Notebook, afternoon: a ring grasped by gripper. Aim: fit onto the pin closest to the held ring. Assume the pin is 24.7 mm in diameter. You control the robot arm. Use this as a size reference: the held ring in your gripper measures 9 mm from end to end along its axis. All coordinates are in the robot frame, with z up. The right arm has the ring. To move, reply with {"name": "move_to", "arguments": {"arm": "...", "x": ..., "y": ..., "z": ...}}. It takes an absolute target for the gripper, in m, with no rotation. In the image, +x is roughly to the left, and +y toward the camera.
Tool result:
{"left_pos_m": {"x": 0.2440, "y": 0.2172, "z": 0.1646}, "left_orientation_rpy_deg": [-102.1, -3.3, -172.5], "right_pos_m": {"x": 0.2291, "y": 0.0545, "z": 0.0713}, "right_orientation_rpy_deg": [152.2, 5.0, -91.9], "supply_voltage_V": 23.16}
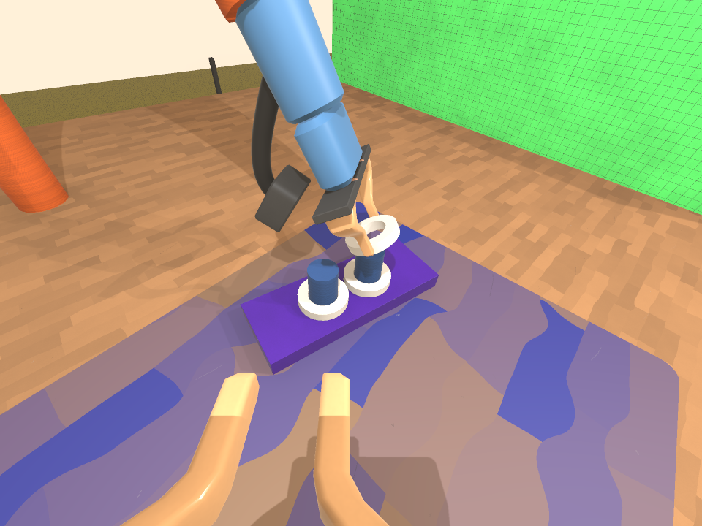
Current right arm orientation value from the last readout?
[152.2, 5.0, -91.9]
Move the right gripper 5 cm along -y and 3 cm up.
{"name": "move_to", "arguments": {"arm": "right", "x": 0.2291, "y": 0.0045, "z": 0.1013}}
